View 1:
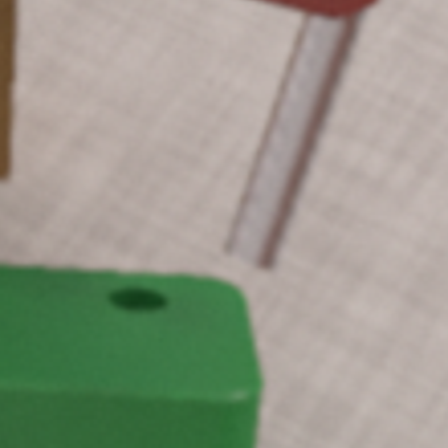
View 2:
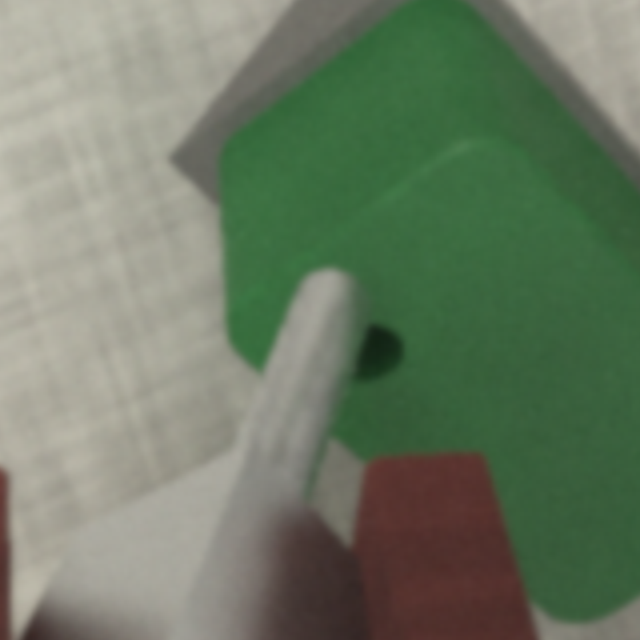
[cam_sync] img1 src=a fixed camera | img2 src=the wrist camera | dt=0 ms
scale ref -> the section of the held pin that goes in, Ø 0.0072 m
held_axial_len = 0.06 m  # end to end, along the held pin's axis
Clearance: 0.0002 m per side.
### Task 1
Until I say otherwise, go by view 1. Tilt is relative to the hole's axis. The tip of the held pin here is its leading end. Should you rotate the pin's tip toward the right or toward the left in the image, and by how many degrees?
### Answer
Toward the right, 13°
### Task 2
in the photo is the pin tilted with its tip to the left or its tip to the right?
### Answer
left
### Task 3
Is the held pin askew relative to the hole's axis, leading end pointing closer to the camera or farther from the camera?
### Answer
closer
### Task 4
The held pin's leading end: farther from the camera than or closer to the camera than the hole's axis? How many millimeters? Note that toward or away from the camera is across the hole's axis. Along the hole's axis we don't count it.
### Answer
closer, 3.9 mm
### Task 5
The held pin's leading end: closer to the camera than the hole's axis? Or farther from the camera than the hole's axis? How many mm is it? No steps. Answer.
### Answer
closer, 3.9 mm
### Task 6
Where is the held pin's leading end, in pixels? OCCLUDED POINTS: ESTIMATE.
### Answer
(251, 259)
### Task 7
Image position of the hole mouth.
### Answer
(137, 299)
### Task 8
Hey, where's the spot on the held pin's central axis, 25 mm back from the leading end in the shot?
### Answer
(319, 62)
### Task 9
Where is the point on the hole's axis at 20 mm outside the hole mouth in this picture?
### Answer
(149, 148)
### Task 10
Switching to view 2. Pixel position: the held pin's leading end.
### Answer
(333, 303)
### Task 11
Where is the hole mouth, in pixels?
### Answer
(366, 353)
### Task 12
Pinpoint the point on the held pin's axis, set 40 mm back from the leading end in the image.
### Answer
(225, 591)
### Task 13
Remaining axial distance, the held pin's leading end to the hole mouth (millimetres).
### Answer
8.3 mm
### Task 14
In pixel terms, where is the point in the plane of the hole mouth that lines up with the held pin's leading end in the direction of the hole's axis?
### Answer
(326, 251)
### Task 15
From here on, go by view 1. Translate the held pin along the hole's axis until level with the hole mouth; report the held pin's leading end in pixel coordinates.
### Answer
(245, 322)
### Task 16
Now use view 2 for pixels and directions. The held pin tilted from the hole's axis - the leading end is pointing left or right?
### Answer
right
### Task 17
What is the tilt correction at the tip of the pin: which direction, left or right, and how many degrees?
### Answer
Left, 15°
